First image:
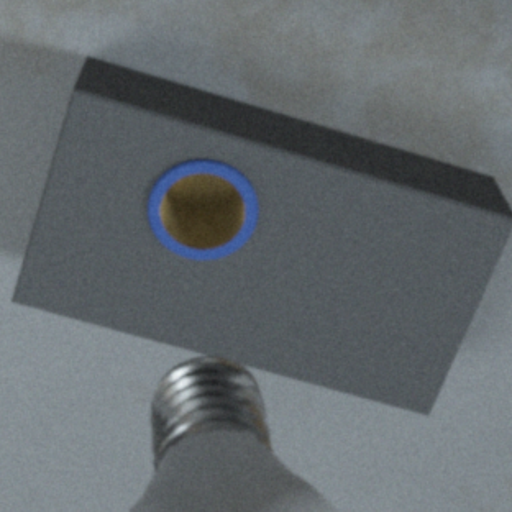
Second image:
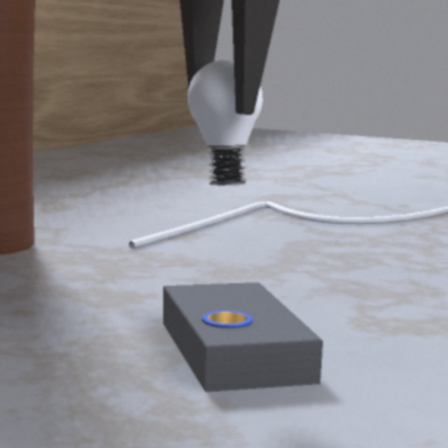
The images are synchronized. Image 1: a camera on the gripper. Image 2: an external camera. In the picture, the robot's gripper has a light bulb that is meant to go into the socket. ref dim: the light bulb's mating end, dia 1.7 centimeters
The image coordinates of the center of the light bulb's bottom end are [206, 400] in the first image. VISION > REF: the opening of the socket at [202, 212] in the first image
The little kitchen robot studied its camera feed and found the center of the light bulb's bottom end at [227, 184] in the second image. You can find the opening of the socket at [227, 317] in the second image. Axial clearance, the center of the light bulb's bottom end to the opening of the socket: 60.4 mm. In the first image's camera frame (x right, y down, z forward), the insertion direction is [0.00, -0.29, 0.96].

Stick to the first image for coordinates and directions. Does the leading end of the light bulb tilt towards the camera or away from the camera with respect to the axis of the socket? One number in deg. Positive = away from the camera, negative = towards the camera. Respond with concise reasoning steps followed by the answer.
If it were straight, the light bulb would be seen about 38° from end-on
It's seen about 38° from end-on
Its rear end leans 38 - 38 = 0°
Answer: 0
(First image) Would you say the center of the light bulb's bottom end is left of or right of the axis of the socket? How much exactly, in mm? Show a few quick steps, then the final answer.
Leading end at [206, 400], socket at [202, 212]
Gap along the axis ≈ 60.4 mm
Pushed straight in, it lands at [213, 209]
Its miss has a component of 10.7 px right
Scale that way ≈ 4.83 px/mm
Offset = 10.7 / 4.83 = 2.2 mm
Answer: 2.2 mm right
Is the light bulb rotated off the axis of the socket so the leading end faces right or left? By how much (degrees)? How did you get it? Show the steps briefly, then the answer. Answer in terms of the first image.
Leading end at [206, 400]
10 mm back along its center line: [212, 447]
If it were straight, that would be at [204, 447]
The difference has a component of 7.8 px right
At about 7.15 px/mm, that's 7.8 / 7.15 = 1.1 mm
Its rear end leans asin(1.1 / 10) = 6° that way, so its leading end points left
Answer: 6° left
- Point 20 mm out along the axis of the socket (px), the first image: [199, 262]
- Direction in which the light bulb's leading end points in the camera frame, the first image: [-0.11, -0.29, 0.95]
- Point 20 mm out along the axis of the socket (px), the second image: [228, 275]
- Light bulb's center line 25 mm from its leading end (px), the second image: [226, 126]
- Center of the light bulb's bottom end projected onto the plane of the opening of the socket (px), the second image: [223, 316]
